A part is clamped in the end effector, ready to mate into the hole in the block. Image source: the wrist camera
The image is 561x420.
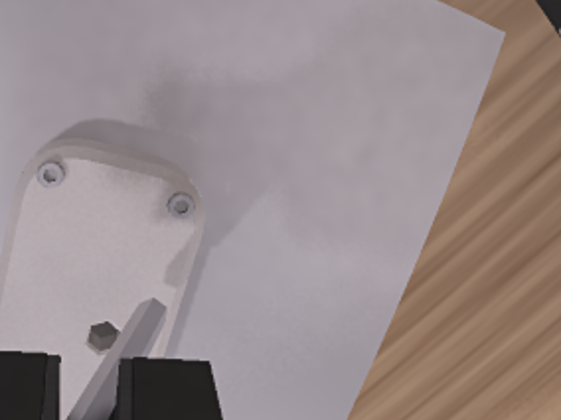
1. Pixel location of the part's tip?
[152, 312]
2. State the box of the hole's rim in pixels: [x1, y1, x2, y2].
[87, 322, 120, 352]
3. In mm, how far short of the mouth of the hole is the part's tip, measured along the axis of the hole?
8 mm
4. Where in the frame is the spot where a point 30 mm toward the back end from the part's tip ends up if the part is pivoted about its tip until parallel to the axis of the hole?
[164, 399]
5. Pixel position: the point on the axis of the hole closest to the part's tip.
[103, 357]
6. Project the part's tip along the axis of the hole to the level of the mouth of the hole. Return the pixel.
[150, 294]
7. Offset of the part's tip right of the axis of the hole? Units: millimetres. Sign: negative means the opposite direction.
9
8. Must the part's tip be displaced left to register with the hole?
Yes
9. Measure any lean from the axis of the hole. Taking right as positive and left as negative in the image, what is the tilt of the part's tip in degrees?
14°
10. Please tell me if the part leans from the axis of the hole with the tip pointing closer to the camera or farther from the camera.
Farther
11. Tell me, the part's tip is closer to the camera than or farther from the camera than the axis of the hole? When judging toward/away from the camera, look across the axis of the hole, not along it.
Closer
